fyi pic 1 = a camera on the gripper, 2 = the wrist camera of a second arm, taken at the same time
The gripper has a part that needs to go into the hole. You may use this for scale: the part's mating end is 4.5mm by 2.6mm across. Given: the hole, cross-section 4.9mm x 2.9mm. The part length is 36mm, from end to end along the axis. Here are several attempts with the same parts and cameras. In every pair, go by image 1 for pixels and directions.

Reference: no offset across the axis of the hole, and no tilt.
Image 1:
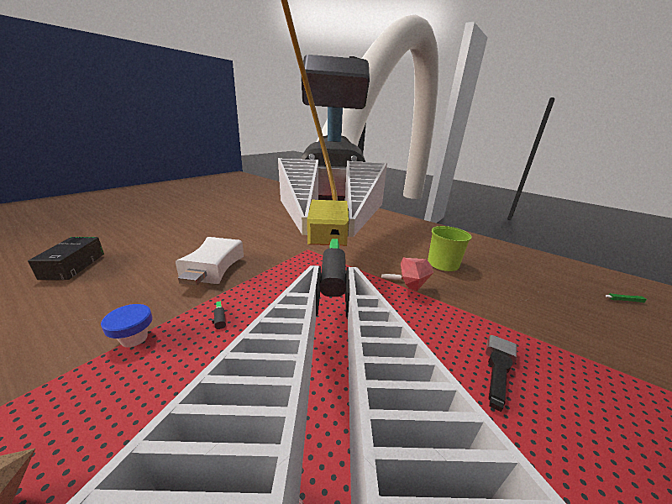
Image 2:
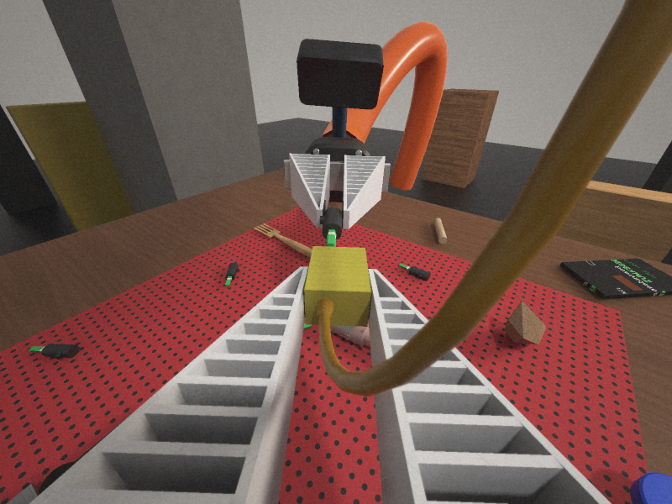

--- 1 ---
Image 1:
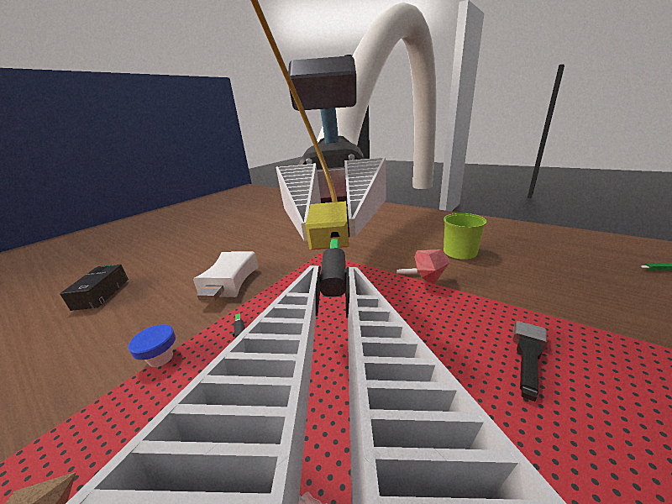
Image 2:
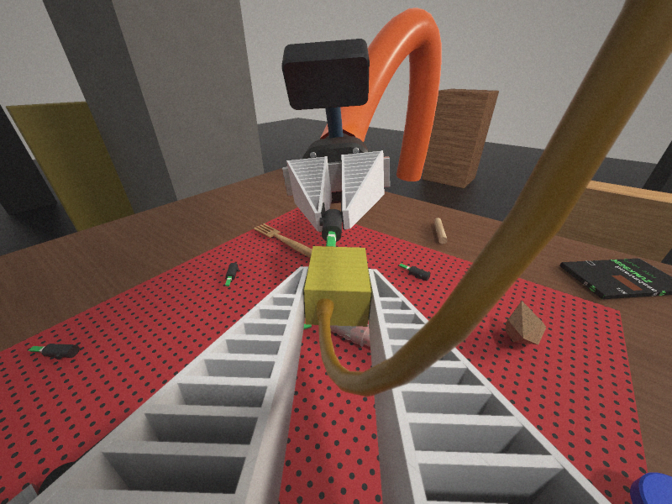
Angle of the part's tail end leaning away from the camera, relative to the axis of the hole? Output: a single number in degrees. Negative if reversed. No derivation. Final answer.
0
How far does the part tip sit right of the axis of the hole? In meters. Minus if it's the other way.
0.0000
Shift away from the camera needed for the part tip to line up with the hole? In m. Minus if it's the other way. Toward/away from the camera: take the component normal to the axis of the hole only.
0.0001
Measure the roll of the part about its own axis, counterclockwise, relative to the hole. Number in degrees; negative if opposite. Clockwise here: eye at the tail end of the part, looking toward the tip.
0
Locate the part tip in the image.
(334, 241)
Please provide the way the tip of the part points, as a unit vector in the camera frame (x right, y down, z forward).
[0.01, -0.50, 0.87]

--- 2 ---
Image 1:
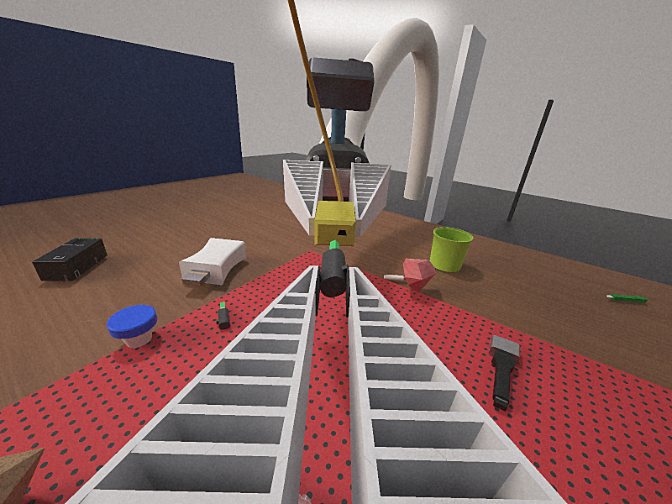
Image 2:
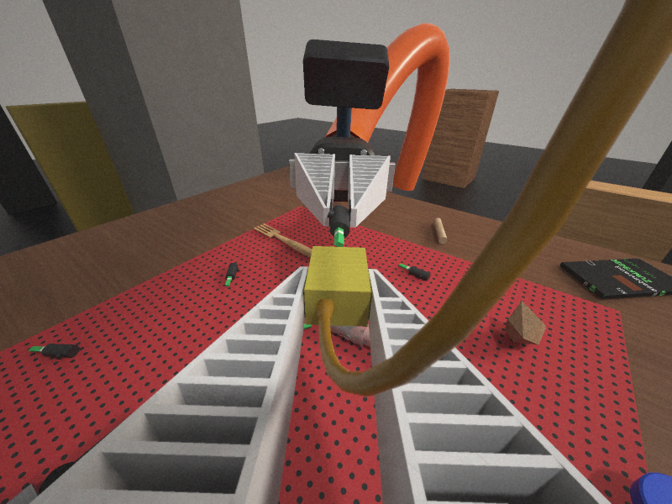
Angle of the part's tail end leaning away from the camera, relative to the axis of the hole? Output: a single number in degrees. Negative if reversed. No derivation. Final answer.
-1
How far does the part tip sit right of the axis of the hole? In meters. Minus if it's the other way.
-0.0041
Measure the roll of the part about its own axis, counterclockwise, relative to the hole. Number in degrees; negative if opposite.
26
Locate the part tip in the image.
(333, 242)
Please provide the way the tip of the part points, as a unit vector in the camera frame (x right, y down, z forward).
[-0.01, -0.47, 0.88]

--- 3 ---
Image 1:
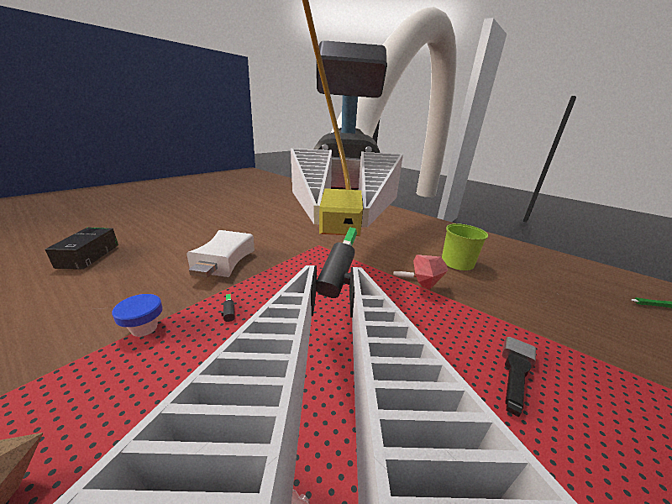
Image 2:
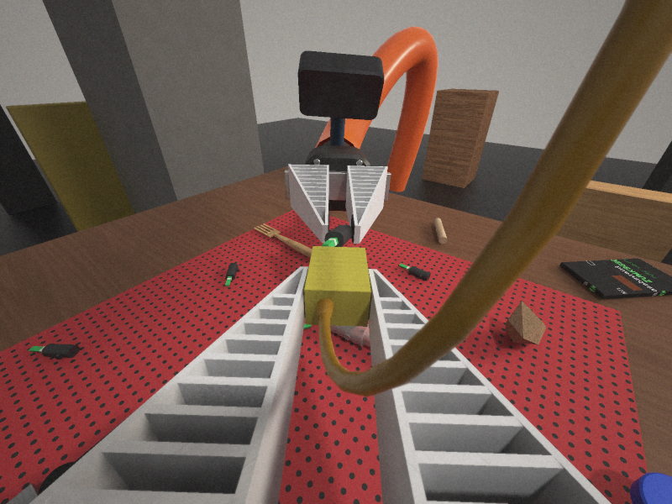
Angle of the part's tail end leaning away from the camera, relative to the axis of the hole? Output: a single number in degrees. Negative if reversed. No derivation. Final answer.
14
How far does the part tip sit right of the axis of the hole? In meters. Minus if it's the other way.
0.0022
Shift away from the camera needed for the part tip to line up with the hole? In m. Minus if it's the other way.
-0.0003
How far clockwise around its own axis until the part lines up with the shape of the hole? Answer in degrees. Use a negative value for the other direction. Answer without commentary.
-2
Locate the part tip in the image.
(352, 229)
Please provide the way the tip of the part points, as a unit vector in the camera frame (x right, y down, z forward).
[0.30, -0.67, 0.68]

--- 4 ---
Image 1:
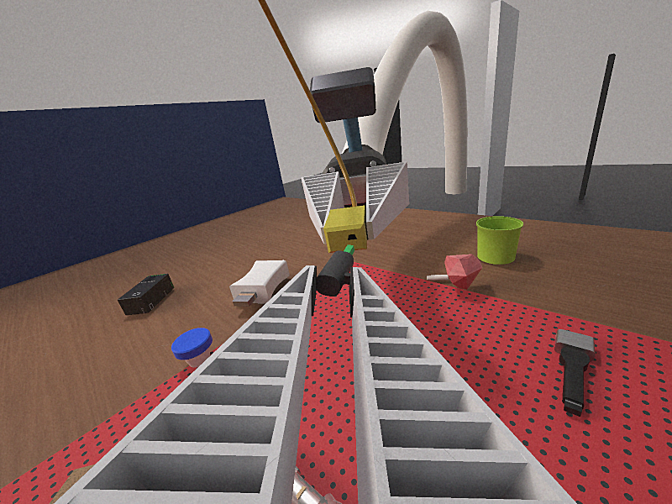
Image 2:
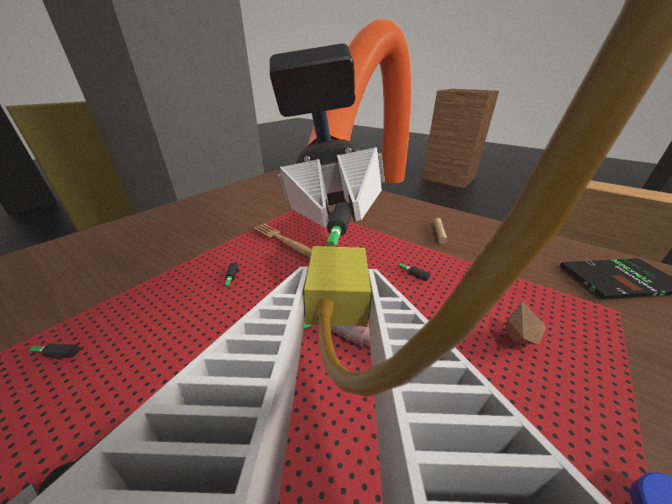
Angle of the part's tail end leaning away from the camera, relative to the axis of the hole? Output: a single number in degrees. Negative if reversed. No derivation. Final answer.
-2
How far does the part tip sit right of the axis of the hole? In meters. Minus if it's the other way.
0.0000
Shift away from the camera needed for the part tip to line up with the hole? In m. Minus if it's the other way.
0.0000
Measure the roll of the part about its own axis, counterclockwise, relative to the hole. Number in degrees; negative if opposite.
-12
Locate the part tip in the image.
(350, 247)
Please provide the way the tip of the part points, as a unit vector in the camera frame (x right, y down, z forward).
[0.27, -0.40, 0.87]

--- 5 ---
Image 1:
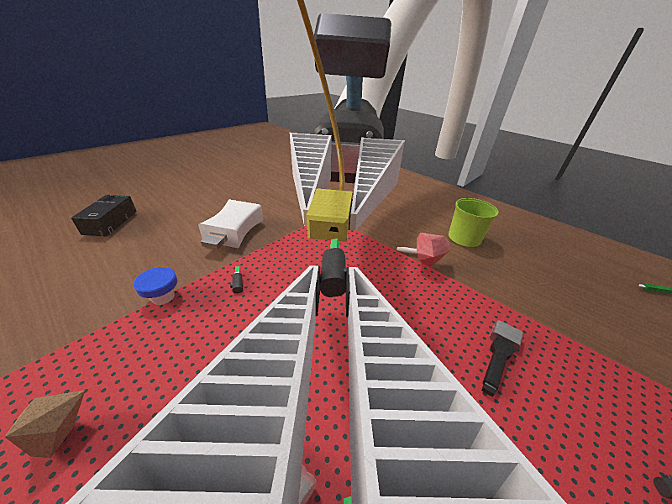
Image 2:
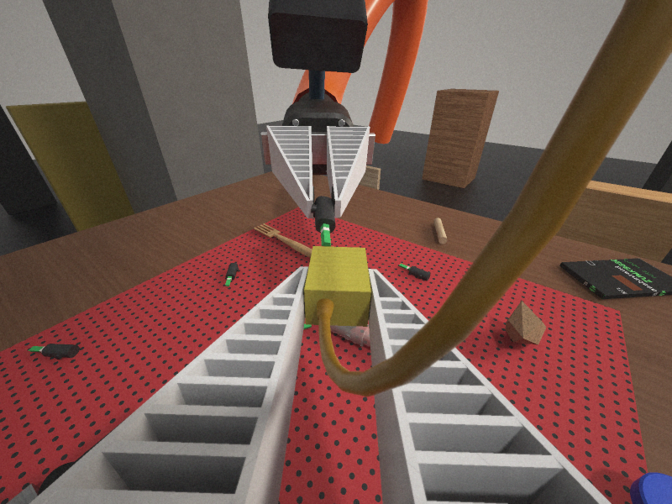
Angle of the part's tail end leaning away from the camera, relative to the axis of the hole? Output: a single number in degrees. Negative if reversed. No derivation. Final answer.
-11
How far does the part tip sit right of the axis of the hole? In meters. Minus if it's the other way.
0.0016
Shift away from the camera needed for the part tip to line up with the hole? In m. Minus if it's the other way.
0.0007
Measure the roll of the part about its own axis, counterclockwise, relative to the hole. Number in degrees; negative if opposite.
13
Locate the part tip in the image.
(334, 241)
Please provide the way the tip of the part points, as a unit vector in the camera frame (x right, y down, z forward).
[0.01, -0.50, 0.87]
